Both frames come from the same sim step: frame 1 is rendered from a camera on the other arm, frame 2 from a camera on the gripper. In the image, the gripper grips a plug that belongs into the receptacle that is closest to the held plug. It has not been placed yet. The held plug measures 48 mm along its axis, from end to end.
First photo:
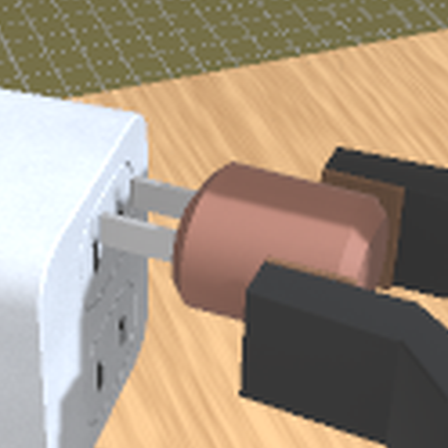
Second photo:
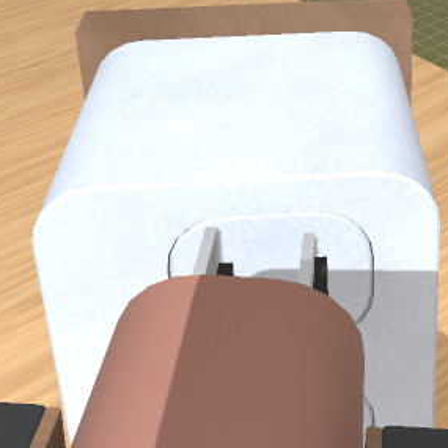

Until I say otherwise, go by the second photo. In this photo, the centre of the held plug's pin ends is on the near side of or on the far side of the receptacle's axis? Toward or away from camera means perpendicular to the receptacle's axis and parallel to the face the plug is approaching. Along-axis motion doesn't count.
near side

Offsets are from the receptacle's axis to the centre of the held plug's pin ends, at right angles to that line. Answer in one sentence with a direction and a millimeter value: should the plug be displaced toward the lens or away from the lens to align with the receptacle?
It should be displaced 7.4 mm away from the lens.

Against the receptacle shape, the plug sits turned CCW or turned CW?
CW

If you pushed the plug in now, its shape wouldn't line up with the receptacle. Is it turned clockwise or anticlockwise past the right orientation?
It's turned clockwise past it.

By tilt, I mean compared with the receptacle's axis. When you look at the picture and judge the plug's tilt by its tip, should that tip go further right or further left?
The tip should go further left.

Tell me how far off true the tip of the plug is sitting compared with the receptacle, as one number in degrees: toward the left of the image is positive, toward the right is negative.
-6°
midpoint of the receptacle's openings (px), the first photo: (108, 234)
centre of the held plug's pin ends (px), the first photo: (116, 208)
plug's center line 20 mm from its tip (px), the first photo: (219, 235)
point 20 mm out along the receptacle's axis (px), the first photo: (212, 254)
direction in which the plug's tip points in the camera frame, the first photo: [-0.95, -0.22, 0.20]
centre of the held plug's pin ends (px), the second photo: (260, 247)
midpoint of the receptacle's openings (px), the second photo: (272, 281)
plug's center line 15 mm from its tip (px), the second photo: (244, 335)
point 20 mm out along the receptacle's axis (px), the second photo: (271, 403)
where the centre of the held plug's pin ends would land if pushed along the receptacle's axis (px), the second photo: (261, 236)
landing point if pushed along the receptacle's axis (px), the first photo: (104, 206)

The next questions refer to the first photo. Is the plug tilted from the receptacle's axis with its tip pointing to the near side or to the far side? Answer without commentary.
far side

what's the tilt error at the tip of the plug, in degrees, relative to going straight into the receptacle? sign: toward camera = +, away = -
-5°
